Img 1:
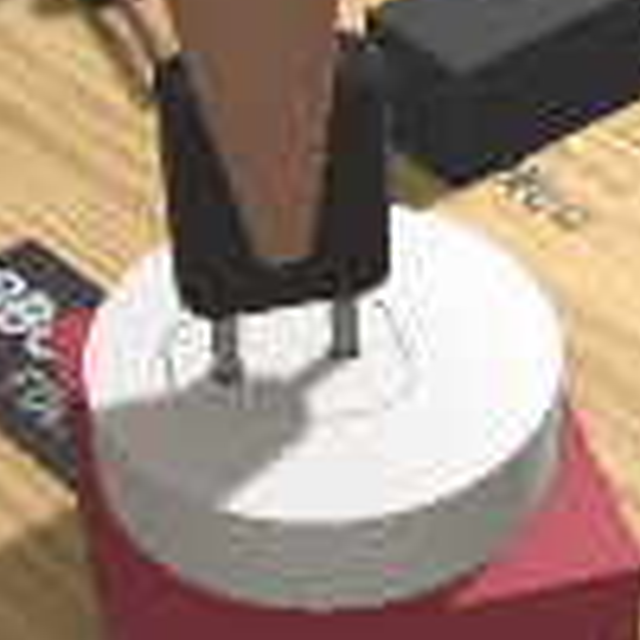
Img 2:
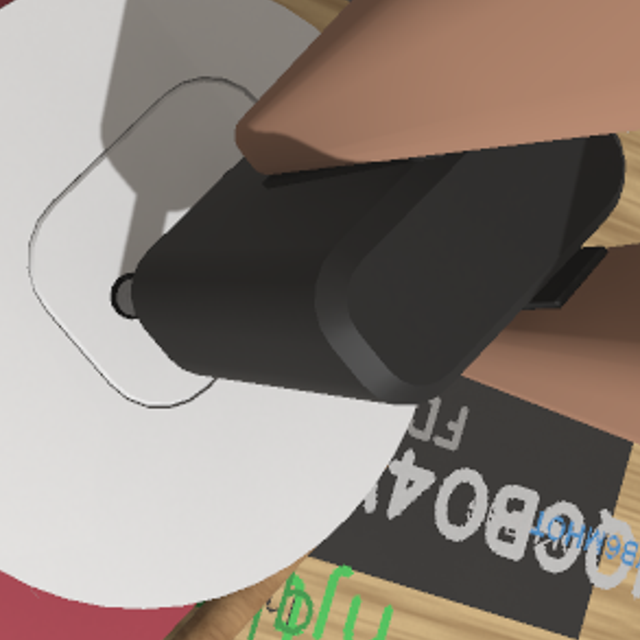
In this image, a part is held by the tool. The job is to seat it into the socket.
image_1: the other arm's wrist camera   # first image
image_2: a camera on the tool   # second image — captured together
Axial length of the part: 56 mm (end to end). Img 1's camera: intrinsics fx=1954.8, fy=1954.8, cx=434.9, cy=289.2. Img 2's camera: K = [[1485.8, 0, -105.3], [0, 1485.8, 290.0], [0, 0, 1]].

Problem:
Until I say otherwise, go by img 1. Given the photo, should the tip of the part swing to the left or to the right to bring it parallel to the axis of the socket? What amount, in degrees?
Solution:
0 deg
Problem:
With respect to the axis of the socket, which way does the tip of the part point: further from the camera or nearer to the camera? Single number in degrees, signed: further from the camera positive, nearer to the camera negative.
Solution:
0
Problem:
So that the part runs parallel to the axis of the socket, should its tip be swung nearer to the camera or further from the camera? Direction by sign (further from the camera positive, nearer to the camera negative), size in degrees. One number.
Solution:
0
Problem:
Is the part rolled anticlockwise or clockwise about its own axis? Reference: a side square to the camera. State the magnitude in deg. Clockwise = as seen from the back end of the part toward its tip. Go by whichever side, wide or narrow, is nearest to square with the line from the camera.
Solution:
anticlockwise, 10 deg
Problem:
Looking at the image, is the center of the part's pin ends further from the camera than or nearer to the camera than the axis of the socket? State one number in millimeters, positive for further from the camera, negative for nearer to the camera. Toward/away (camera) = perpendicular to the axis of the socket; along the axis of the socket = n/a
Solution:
0
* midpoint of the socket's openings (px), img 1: (286, 360)
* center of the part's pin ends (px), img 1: (287, 359)
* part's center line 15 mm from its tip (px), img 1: (283, 287)
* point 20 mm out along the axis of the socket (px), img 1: (280, 263)
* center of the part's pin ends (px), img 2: (186, 243)
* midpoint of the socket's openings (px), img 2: (186, 242)
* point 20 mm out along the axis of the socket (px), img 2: (270, 238)
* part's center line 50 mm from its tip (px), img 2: (442, 233)
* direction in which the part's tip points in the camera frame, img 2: [-0.26, -0.01, 0.97]
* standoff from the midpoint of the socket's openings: 0 mm
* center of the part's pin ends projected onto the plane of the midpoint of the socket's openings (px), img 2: (186, 243)
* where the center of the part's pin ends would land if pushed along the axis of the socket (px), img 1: (287, 360)
